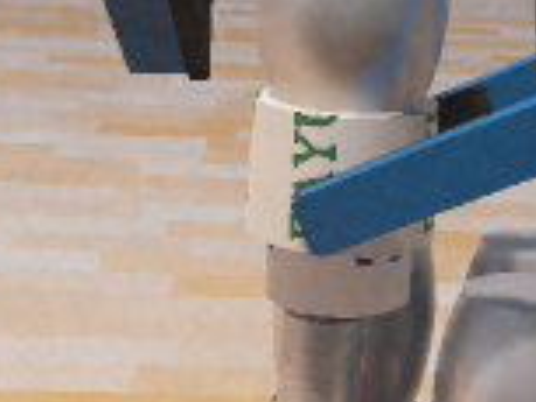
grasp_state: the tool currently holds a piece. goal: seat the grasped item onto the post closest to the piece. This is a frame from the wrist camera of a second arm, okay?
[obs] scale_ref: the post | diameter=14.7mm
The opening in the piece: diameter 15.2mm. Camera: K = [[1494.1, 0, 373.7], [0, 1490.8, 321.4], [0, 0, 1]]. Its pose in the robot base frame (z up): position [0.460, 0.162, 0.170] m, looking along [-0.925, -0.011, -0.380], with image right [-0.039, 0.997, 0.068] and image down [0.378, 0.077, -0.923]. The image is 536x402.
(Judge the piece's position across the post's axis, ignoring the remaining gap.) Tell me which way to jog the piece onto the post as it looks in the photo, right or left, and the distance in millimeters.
Left, 2 millimeters
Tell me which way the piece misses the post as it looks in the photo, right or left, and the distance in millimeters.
Right, 2 millimeters
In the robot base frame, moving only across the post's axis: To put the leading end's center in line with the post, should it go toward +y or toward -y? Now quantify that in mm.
-y, 2 mm
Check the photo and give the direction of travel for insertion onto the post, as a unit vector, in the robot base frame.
[0.08, -0.01, -1.00]
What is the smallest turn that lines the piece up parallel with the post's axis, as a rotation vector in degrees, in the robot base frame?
[-1, -1, 0]
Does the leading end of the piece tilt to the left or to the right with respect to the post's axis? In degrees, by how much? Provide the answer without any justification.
right, 1.3 degrees
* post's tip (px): [324, 310]
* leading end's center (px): [336, 294]
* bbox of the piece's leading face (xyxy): [264, 272, 408, 318]
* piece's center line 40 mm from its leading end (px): [348, 63]
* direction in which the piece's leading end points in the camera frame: [-0.06, 0.94, 0.33]
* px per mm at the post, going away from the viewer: 1.7
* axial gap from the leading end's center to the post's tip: 3 mm
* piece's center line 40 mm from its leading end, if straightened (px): [354, 63]
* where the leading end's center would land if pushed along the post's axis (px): [335, 310]
